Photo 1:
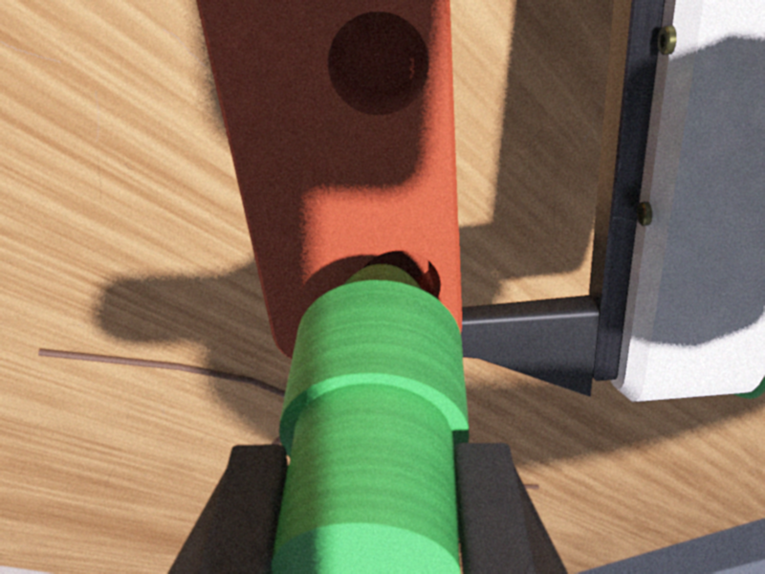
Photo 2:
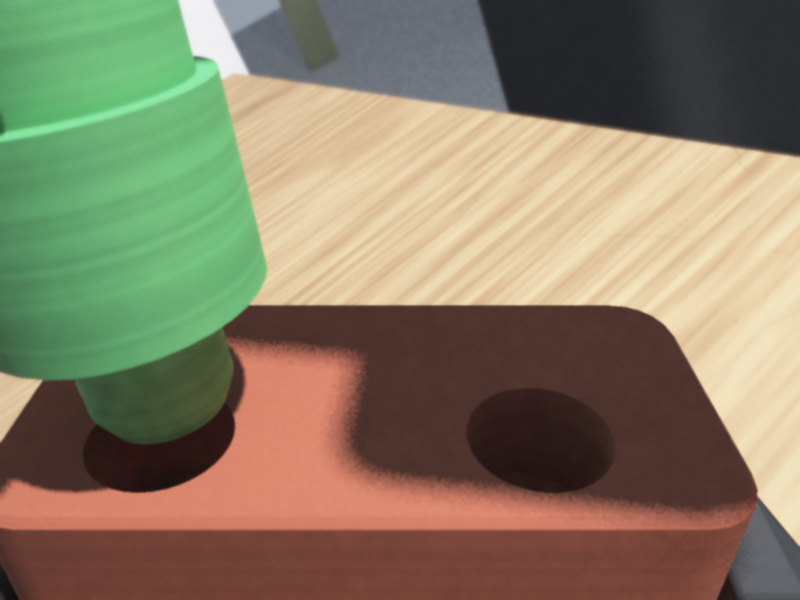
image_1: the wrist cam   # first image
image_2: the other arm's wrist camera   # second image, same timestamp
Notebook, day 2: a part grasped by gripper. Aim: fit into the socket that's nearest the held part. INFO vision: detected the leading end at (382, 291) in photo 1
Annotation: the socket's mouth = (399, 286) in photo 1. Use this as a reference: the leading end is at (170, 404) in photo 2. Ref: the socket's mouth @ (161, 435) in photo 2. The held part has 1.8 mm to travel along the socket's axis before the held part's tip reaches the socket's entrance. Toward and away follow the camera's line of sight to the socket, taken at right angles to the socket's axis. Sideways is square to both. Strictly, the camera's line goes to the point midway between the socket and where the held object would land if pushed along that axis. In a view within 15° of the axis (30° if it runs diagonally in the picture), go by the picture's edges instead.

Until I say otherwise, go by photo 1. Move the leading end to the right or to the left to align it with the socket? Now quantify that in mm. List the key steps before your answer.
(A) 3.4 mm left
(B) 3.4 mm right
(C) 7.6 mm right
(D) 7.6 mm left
Leading end at (382, 291), socket at (399, 286)
Gap along the axis ≈ 1.8 mm
Pushed straight in, it lands at (382, 286)
Its miss has a component of 17.0 px to the left
Scale that way ≈ 4.98 px/mm
Offset = 17.0 / 4.98 = 3.4 mm
So: B
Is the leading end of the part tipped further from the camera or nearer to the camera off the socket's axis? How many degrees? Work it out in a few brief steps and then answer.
If it were straight, the part would be seen about 33° from end-on
It's seen about 39° from end-on
Its tail end leans 39 - 33 = 6° further from the camera, so its leading end points nearer to the camera
So: nearer, 6°
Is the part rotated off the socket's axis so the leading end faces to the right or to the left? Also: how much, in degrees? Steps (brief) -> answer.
Leading end at (382, 291)
50 mm back along its center line: (369, 518)
If it were straight, that would be at (378, 492)
The difference has a component of 10.2 px to the left
At about 7.32 px/mm, that's 10.2 / 7.32 = 1.4 mm
Its tail end leans asin(1.4 / 50) = 2° that way, so its leading end points to the right
So: right, 2°
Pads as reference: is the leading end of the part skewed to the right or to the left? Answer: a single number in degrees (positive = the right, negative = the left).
2
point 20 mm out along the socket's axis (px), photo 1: (400, 347)
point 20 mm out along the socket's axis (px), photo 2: (122, 288)
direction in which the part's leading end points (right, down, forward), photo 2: [0.11, 0.85, 0.51]
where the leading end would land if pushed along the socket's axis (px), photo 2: (172, 415)
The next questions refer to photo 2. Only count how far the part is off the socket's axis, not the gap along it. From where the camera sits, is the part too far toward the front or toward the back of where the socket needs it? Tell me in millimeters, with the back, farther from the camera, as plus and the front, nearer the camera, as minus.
+2.9 mm
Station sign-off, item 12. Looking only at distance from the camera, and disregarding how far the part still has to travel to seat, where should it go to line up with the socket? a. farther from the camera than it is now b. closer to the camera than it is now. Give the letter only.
b
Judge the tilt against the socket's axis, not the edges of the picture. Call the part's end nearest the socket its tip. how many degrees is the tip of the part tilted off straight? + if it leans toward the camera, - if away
+5°
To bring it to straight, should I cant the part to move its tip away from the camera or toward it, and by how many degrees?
Tip away from the camera, 5°
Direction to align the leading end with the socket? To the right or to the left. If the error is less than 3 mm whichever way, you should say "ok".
ok
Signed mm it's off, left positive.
-1.8 mm
